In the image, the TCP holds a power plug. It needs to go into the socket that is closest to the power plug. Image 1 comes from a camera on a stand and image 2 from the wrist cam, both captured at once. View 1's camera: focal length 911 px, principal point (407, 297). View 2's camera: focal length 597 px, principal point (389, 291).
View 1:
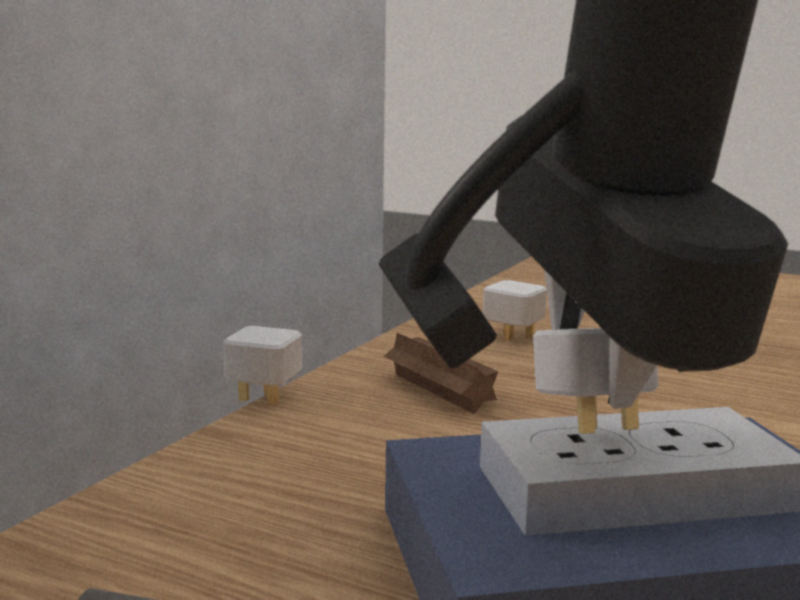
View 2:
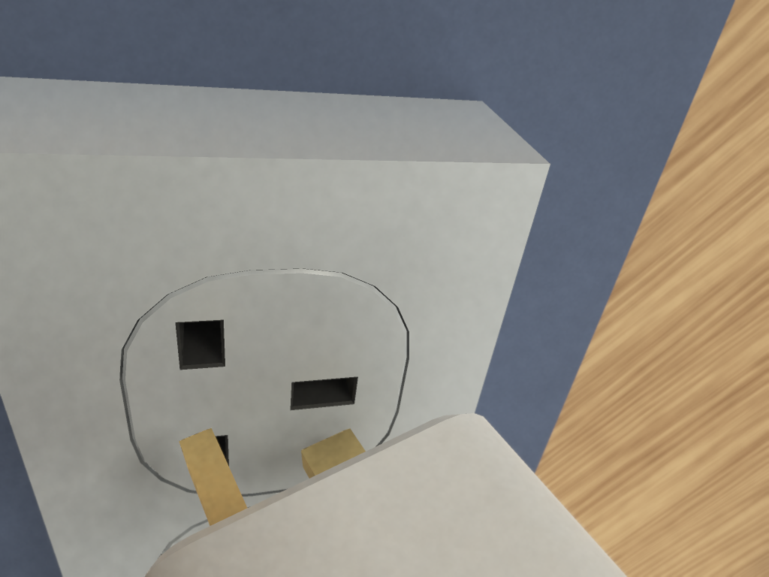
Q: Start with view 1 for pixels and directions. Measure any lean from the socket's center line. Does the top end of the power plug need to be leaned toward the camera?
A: Yes
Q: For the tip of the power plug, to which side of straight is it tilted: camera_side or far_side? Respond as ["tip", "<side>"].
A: ["tip", "camera_side"]
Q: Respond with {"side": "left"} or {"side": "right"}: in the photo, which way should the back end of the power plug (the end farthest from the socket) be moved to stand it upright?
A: {"side": "right"}
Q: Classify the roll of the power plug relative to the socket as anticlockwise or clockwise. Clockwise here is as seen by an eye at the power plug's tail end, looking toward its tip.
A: anticlockwise
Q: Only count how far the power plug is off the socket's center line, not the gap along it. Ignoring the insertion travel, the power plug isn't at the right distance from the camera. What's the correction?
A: Bring it closer to the camera.
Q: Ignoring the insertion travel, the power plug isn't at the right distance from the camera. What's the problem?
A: It's too far from the camera.
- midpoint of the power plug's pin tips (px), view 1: (597, 429)
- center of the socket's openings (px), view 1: (582, 444)
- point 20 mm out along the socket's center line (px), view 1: (585, 403)
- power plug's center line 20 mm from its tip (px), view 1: (595, 384)
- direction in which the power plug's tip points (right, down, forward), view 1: [0.04, 1.00, -0.04]
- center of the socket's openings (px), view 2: (273, 398)
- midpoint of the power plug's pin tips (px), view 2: (278, 467)
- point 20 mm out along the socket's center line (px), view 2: (289, 518)
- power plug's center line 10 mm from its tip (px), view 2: (307, 522)
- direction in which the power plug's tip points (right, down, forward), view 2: [-0.51, -0.55, 0.66]
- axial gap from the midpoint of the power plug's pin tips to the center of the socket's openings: 0.7 cm
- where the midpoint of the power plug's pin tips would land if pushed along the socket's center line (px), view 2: (273, 430)
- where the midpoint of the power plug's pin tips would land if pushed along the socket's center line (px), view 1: (596, 443)
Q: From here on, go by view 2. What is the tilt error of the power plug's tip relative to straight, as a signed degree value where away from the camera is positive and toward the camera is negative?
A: -2°
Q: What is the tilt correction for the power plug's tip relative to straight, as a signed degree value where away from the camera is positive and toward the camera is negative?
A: +2°
